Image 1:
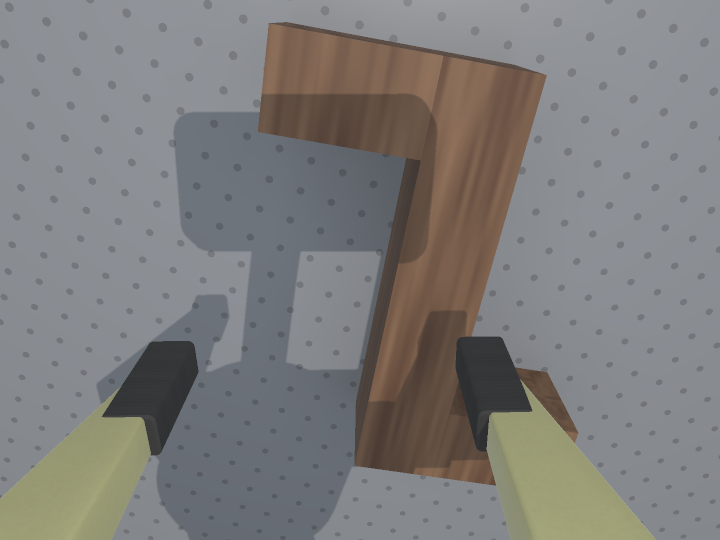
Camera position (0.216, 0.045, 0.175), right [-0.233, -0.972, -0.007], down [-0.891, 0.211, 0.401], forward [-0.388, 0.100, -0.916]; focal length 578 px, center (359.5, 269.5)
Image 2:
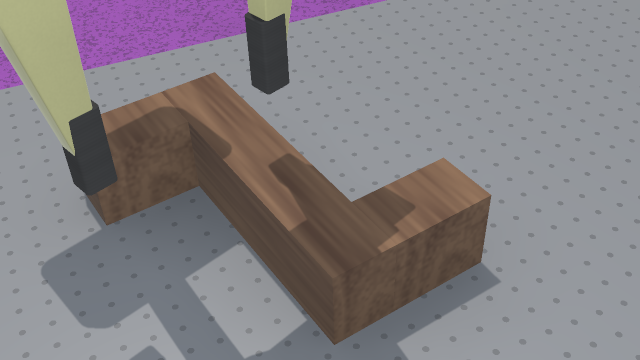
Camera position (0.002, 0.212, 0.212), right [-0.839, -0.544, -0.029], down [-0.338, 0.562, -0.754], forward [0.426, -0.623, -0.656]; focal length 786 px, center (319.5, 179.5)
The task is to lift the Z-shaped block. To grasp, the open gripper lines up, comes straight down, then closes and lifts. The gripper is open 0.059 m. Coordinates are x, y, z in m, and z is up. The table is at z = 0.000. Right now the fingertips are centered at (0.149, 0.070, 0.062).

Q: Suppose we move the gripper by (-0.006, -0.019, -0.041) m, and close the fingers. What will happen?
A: It's held firmly, and lifts cleanly.

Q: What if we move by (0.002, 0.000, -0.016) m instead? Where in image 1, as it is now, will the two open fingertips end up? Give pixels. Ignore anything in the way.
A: (211, 316) and (445, 313)

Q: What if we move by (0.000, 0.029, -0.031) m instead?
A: (130, 318) and (339, 314)

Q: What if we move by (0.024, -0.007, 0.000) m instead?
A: (187, 256) and (467, 251)
